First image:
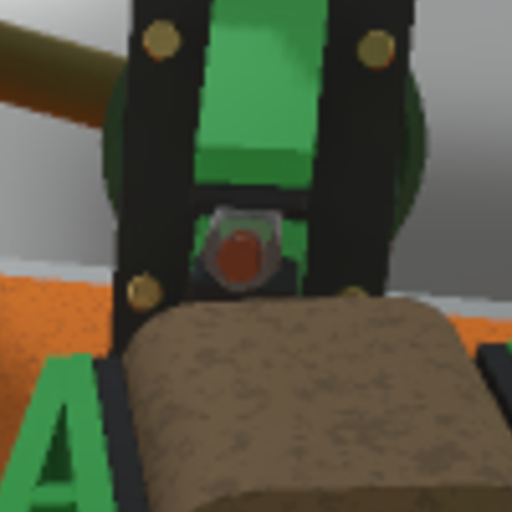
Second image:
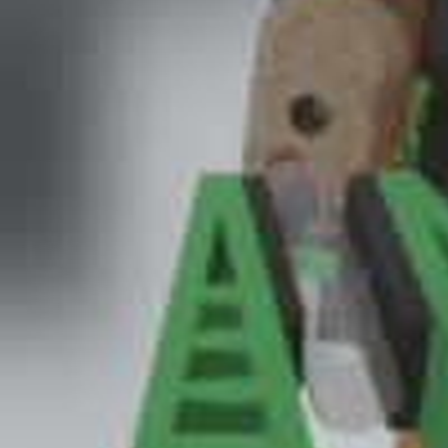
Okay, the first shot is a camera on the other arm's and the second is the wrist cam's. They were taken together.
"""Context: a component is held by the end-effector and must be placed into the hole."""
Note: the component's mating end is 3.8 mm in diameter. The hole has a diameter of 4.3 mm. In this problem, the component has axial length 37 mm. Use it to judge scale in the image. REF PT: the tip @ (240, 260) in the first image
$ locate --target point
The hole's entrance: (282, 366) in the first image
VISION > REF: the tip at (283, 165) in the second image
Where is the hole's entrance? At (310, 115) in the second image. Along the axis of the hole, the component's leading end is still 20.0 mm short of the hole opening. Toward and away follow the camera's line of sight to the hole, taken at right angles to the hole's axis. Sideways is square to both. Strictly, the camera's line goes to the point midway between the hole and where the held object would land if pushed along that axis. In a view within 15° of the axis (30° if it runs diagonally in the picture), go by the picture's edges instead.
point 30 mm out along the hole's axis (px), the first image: (229, 212)
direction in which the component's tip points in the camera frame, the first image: [-0.19, 0.24, -0.95]
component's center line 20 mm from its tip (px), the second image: (318, 278)
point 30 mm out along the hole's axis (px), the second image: (264, 200)
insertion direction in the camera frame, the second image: [0.31, -0.34, 0.89]
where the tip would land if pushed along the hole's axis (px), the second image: (312, 111)
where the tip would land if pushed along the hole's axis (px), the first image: (276, 368)

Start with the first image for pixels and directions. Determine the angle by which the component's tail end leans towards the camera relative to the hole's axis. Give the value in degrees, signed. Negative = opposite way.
-19

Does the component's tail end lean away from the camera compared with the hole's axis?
yes

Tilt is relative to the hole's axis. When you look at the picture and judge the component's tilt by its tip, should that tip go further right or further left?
The tip should go further right.
